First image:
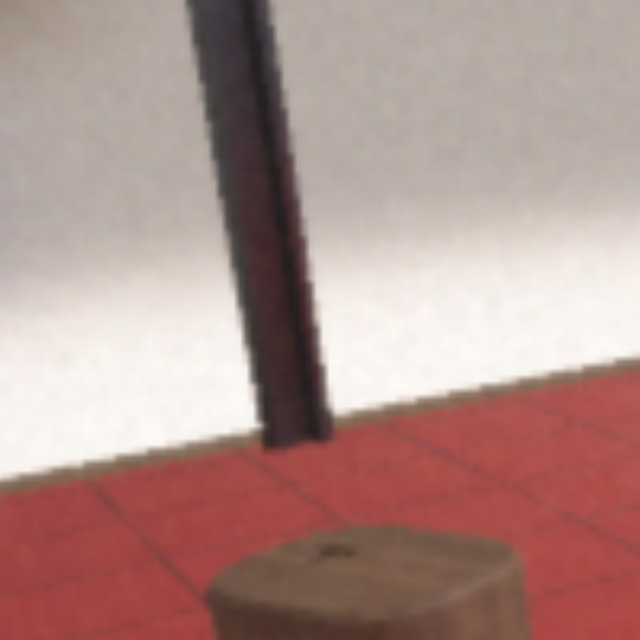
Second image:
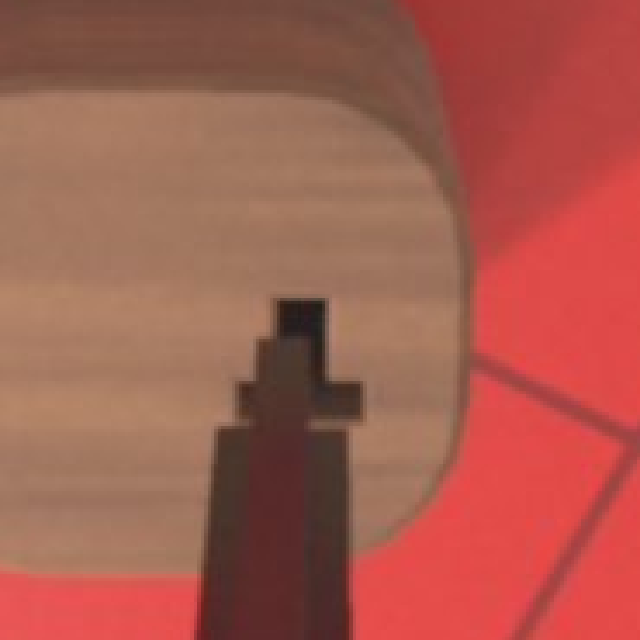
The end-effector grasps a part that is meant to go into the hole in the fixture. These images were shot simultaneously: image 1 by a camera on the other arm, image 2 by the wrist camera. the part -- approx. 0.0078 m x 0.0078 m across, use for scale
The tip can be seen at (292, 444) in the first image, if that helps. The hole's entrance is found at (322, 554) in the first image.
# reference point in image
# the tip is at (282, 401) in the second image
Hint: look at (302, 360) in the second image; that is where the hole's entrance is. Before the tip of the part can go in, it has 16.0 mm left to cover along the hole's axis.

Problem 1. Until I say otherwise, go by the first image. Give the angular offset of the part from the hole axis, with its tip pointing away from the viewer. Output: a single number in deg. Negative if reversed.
1
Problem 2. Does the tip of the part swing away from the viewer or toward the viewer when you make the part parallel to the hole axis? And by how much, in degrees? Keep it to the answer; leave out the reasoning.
1 deg toward
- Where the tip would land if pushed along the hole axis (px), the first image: (314, 562)
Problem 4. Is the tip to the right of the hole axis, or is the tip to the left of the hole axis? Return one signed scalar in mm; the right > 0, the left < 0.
-1.2
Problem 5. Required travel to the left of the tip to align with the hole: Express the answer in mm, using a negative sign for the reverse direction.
-1.2
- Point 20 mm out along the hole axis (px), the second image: (307, 472)
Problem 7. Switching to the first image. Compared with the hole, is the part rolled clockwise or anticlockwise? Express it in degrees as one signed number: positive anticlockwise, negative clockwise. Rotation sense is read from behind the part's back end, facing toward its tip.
0
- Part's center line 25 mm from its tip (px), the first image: (260, 243)
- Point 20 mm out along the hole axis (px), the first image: (295, 407)
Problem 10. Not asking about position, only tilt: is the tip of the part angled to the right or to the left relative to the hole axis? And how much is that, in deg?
1 deg left
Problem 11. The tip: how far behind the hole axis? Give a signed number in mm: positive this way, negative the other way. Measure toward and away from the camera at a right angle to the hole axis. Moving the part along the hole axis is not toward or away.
-3.0
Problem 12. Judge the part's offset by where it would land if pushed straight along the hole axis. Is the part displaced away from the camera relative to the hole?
No
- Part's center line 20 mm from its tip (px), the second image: (276, 529)
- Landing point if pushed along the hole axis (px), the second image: (280, 317)
